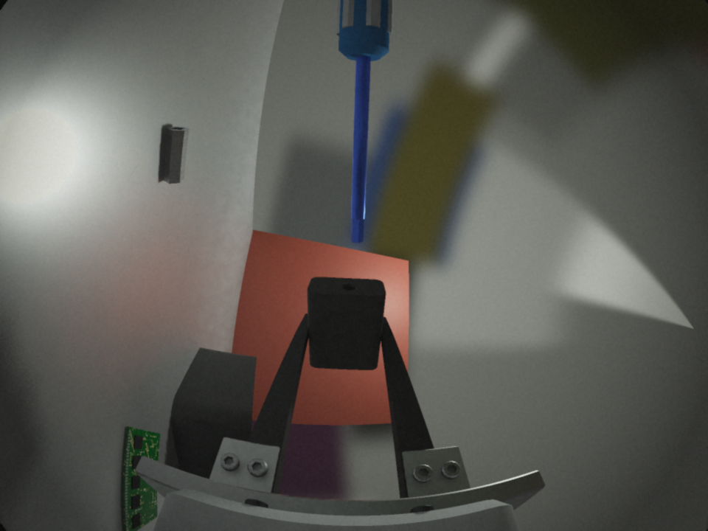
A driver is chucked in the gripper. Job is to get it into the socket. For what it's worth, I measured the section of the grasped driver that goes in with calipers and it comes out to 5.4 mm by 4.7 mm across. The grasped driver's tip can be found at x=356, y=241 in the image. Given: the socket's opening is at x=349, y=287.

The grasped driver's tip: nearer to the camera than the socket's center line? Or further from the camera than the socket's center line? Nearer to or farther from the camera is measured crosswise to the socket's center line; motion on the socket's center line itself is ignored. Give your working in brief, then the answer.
Leading end at x=356, y=241, socket at x=349, y=287
Gap along the axis ≈ 19.7 mm
Pushed straight in, it lands at x=354, y=284
Its miss has a component of 2.5 px further from the camera
Scale that way ≈ 0.92 px/mm
Offset = 2.5 / 0.92 = 2.7 mm
Final answer: Further
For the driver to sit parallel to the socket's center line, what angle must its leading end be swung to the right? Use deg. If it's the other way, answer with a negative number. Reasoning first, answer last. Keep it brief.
Leading end at x=356, y=241
50 mm back along its center line: x=361, y=116
If it were straight, that would be at x=363, y=119
The difference has a component of 2.7 px to the left
At about 2.66 px/mm, that's 2.7 / 2.66 = 1.0 mm
Its back end leans asin(1.0 / 50) = 1° that way, so its leading end points to the right
Final answer: -1
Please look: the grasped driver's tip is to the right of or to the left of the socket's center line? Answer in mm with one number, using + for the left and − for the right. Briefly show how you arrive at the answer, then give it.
Leading end at x=356, y=241, socket at x=349, y=287
Gap along the axis ≈ 19.7 mm
Pushed straight in, it lands at x=354, y=284
Its miss has a component of 5.1 px to the right
Scale that way ≈ 2.31 px/mm
Offset = 5.1 / 2.31 = 2.2 mm
Final answer: -2.2
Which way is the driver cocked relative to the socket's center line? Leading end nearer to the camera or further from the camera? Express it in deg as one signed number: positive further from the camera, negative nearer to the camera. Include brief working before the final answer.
If it were straight, the driver would be seen about 76° from end-on
It's seen about 67° from end-on
Its back end leans 76 - 67 = 9° nearer to the camera, so its leading end points further from the camera
Final answer: 9
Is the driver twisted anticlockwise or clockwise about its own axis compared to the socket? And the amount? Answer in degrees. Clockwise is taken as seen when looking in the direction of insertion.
Unclear from this view: somewhere between 4 degrees anticlockwise and 40 degrees anticlockwise. I'd look again from closer, or from another side.
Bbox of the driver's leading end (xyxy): [351, 238, 362, 243]
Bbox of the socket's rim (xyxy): [343, 284, 355, 289]
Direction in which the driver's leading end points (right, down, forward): [-0.03, 0.88, 0.48]
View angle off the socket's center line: 66 degrees
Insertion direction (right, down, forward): [-0.05, 0.94, 0.33]
